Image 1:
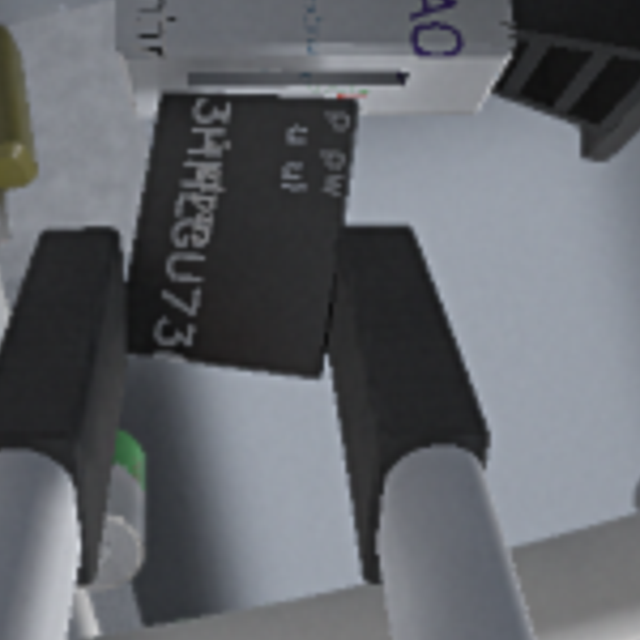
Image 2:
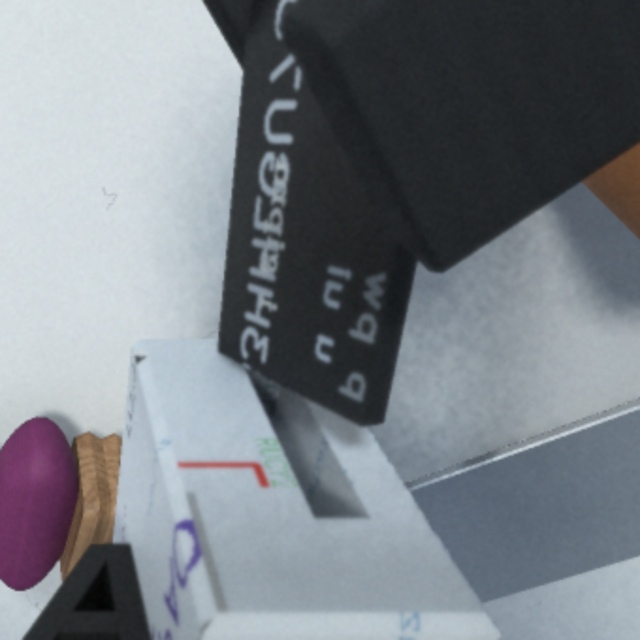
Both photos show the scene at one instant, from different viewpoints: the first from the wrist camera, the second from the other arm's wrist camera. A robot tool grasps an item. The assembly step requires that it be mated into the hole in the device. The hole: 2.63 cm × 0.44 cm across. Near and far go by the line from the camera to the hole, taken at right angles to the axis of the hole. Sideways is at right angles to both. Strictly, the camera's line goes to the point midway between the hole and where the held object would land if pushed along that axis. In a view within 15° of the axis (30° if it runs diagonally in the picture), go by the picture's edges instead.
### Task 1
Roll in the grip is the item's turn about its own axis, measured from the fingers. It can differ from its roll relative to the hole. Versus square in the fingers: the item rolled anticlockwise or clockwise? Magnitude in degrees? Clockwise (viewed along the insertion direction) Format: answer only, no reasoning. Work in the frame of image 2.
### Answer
Anticlockwise, 17°
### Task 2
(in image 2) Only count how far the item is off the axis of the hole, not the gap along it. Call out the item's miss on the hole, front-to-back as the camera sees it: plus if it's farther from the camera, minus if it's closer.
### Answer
+4 mm
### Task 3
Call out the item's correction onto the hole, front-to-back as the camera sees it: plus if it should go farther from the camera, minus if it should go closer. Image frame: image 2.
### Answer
-4 mm
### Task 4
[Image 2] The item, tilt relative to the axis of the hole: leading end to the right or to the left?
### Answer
Right
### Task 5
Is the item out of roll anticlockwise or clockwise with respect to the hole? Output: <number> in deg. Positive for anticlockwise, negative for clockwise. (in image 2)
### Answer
16
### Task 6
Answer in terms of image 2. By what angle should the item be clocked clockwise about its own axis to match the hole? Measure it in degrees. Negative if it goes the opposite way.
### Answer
16
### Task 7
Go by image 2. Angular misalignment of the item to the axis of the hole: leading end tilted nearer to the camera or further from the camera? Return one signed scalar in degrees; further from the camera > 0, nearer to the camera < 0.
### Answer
-9
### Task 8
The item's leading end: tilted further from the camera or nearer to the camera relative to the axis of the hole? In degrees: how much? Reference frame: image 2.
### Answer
Nearer, 9°
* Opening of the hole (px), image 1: [297, 78]
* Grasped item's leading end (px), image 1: [258, 96]
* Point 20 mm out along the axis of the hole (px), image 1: [304, 242]
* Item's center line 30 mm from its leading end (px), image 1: [217, 348]
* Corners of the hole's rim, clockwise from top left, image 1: [185, 73], [410, 71], [404, 86], [187, 87]
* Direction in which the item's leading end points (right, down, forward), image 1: [0.17, -0.97, 0.14]
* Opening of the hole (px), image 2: [297, 431]
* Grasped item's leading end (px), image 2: [289, 384]
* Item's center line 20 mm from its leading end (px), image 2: [323, 142]
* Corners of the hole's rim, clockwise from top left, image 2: [242, 365], [285, 365], [370, 518], [314, 518]
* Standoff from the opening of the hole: 2 mm
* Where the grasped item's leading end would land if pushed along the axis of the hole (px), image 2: [284, 405]
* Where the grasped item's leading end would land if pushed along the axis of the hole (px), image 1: [257, 79]
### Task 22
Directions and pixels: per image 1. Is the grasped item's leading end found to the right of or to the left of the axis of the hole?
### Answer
Left
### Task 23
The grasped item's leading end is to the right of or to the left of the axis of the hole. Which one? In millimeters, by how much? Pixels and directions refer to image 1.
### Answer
Left, 5 mm
